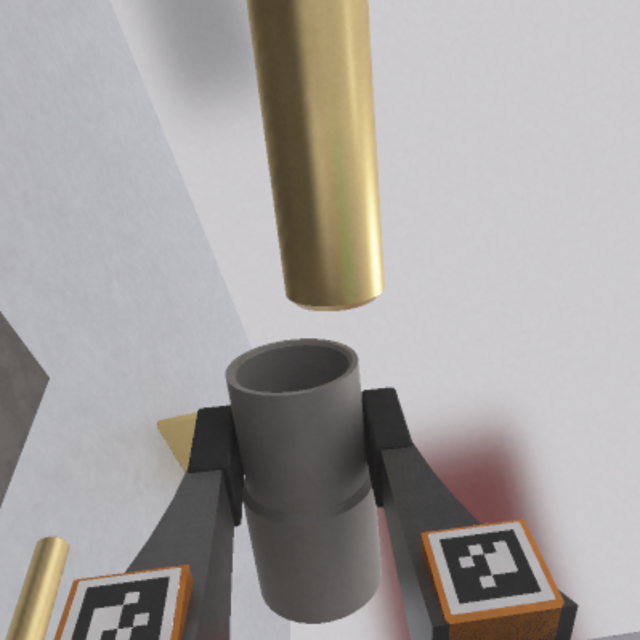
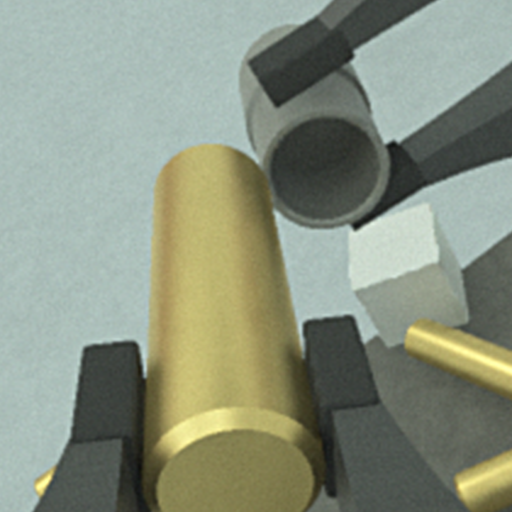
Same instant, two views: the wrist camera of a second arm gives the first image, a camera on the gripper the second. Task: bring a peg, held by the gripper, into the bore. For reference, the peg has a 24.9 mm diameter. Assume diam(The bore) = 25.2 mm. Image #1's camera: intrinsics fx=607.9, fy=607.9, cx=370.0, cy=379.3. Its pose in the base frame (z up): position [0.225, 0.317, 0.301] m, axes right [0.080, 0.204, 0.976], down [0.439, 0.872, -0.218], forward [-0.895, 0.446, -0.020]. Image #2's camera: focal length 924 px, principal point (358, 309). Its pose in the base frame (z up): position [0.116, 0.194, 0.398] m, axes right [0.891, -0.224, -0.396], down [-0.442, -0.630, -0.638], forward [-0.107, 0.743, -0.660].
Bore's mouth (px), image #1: (292, 364)
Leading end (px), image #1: (336, 297)
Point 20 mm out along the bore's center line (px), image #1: (280, 276)
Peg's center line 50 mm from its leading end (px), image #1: (314, 75)
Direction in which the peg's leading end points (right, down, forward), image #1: [0.07, 0.89, 0.44]
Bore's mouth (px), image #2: (326, 172)
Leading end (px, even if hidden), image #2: (212, 193)
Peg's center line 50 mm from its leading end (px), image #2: (222, 318)
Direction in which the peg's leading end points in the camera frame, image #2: [-0.17, -0.54, 0.83]
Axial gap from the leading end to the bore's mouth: 6.8 mm
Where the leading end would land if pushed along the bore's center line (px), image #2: (211, 180)
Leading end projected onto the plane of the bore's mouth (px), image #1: (338, 322)
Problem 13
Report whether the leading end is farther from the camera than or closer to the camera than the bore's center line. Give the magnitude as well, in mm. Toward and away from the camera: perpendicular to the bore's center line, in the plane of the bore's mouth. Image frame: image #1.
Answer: Farther, 23.0 mm
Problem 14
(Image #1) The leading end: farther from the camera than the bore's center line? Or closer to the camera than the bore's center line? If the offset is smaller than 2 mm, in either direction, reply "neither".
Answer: Farther
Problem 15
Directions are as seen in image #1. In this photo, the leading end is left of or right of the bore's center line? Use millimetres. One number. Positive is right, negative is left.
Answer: 12.0
